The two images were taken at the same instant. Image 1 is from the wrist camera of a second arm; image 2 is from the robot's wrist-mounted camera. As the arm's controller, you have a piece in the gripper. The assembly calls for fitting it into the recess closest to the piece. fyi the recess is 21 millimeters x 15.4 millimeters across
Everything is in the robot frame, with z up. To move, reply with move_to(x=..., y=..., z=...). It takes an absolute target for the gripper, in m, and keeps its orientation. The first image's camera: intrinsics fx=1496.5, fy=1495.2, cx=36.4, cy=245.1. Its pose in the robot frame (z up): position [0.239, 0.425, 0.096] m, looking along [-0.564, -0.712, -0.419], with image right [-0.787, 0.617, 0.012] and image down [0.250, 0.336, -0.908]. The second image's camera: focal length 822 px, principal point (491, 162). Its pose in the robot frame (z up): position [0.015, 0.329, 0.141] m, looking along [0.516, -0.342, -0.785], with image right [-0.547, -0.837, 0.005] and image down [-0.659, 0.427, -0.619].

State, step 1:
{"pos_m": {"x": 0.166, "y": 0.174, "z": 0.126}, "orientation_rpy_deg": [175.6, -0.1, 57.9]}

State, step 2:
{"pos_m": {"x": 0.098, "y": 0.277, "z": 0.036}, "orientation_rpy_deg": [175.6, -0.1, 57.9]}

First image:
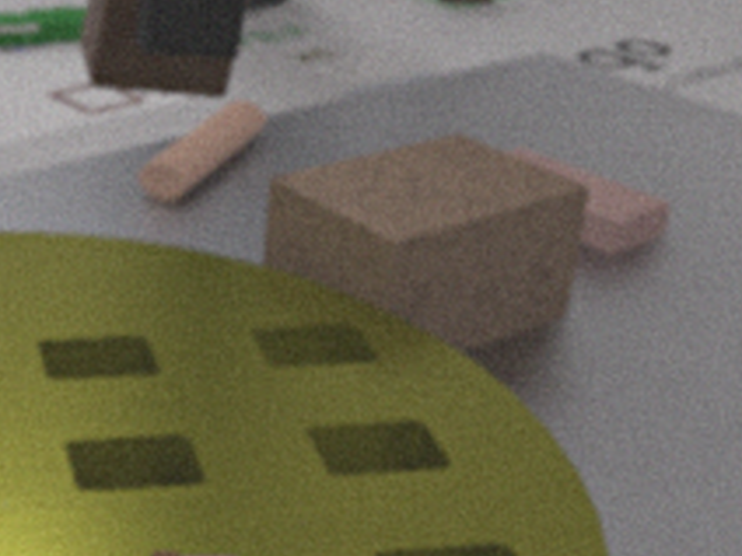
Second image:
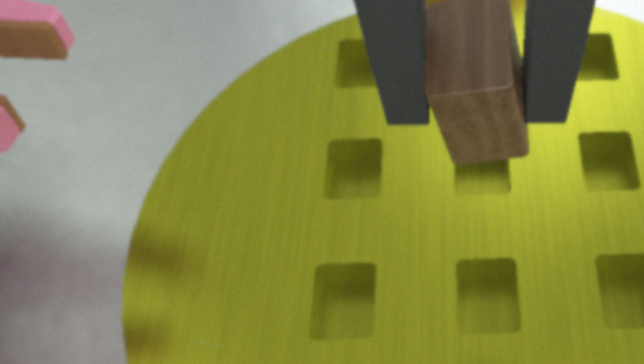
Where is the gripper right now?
{"x": 0.098, "y": 0.277, "z": 0.036}
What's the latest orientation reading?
[175.6, -0.1, 57.9]
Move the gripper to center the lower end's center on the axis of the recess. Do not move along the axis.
move_to(x=0.098, y=0.277, z=0.036)
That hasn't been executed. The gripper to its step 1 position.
move_to(x=0.166, y=0.174, z=0.126)
